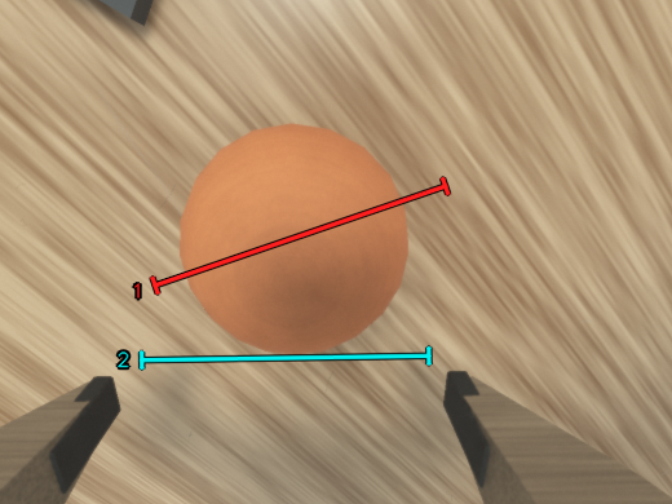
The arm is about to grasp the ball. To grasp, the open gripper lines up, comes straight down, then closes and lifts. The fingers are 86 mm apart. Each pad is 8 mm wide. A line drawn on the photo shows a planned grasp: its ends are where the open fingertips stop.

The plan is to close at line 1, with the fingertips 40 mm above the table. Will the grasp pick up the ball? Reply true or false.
true
